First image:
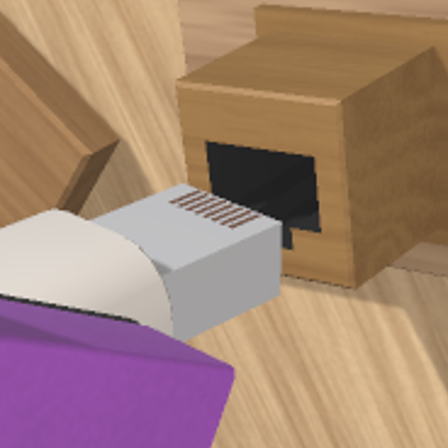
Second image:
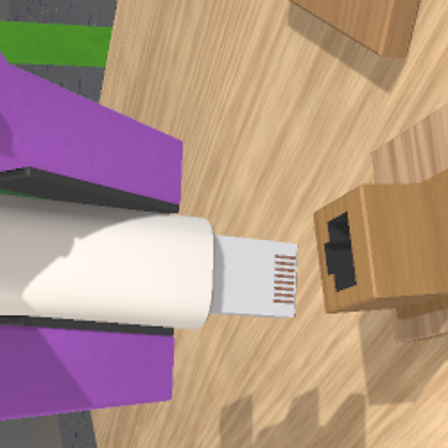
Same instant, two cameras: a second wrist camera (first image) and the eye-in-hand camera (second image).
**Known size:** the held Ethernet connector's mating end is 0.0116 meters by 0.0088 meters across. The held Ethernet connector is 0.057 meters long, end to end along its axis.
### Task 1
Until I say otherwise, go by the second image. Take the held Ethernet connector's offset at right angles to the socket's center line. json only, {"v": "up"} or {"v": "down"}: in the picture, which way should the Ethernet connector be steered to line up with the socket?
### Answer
{"v": "up"}
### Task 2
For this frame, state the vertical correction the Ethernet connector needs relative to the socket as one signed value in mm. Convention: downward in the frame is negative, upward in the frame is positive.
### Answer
+4.3 mm
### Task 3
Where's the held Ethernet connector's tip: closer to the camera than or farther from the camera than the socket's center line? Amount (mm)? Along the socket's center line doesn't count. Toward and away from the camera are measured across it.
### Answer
Closer, 0.7 mm
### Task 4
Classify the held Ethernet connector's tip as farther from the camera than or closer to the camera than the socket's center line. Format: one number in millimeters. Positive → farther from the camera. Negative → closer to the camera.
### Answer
-0.7
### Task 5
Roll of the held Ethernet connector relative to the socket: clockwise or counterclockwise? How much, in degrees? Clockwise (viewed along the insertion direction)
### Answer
Clockwise, 6.6 degrees
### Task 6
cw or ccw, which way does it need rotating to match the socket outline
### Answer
ccw
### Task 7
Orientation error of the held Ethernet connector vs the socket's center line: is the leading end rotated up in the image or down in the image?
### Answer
Down
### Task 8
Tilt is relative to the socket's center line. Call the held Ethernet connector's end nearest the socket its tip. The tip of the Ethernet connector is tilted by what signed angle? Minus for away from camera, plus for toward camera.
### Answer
-1.8°
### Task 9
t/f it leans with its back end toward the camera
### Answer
true
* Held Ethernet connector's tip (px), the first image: (232, 237)
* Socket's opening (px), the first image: (262, 186)
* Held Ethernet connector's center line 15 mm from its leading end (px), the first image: (103, 294)
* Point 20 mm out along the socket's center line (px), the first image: (123, 272)
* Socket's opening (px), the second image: (341, 252)
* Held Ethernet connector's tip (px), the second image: (287, 281)
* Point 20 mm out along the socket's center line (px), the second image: (229, 258)
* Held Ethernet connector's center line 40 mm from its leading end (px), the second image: (36, 260)
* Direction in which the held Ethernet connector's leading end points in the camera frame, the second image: [0.91, 0.04, 0.41]
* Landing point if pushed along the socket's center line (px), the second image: (344, 278)
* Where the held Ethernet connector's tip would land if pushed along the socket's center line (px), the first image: (301, 193)
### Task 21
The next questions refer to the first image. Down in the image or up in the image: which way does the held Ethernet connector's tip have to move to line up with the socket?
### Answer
Up
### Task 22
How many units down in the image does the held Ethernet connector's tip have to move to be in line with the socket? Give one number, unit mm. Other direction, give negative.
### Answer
-2.4
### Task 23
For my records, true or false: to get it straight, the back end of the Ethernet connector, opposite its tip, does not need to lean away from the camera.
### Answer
True
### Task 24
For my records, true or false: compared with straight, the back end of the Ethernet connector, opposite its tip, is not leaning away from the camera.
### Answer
False
